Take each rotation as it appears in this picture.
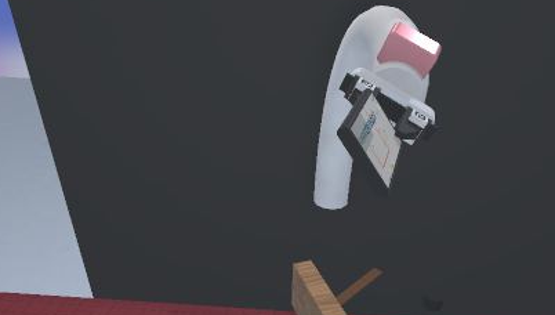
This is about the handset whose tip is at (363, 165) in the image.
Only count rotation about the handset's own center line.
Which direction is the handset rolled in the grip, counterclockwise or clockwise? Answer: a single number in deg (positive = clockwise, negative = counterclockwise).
28
